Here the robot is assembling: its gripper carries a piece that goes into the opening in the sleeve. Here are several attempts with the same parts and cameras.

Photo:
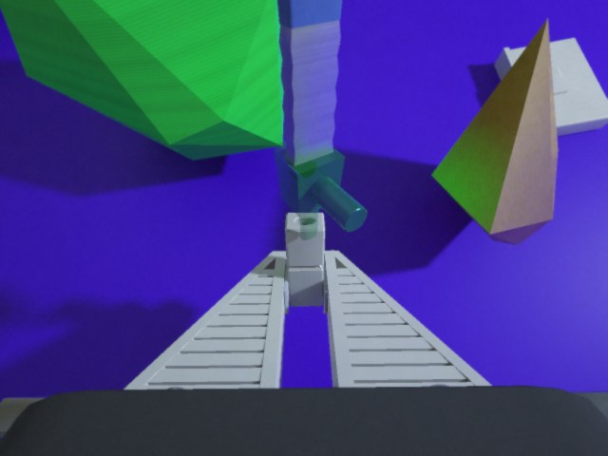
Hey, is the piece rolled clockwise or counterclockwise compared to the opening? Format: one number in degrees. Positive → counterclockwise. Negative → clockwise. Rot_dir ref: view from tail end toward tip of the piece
32

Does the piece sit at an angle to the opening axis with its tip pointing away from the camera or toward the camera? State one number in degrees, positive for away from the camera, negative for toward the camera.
6

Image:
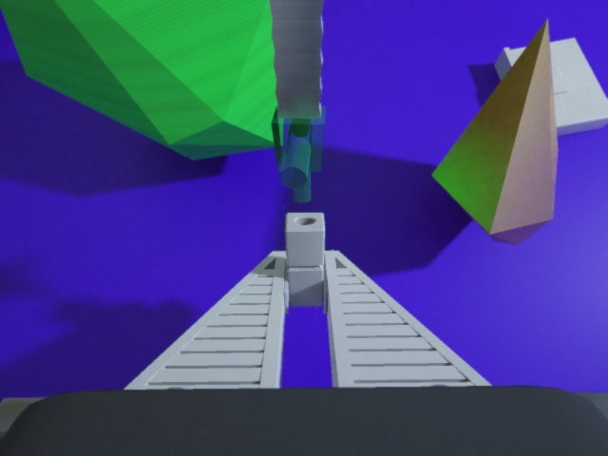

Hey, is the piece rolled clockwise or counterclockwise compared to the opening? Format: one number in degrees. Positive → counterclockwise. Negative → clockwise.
-5

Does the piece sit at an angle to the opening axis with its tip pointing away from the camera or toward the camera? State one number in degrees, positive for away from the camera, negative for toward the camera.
4

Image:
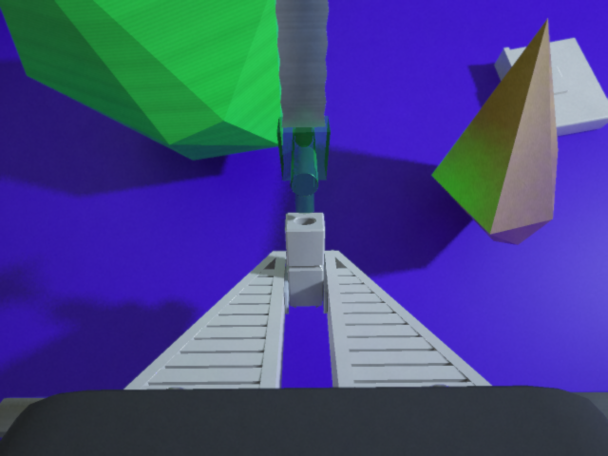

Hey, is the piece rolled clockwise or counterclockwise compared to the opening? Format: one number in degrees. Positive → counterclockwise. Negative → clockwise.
0

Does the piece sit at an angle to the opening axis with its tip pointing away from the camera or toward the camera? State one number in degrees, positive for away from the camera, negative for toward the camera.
0

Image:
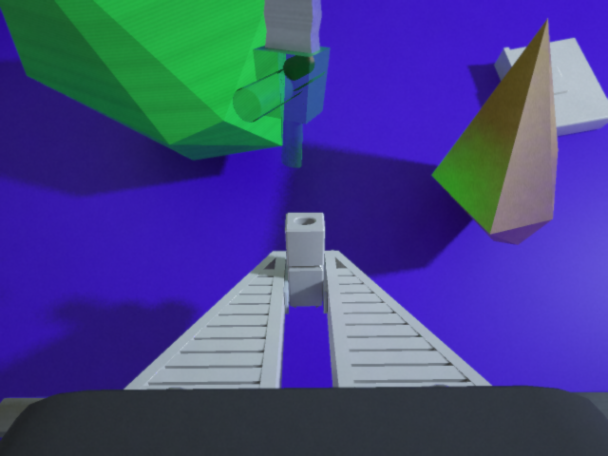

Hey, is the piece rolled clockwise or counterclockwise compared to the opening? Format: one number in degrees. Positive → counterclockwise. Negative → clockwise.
-26

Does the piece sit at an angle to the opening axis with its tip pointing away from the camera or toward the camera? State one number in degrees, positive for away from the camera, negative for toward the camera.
0
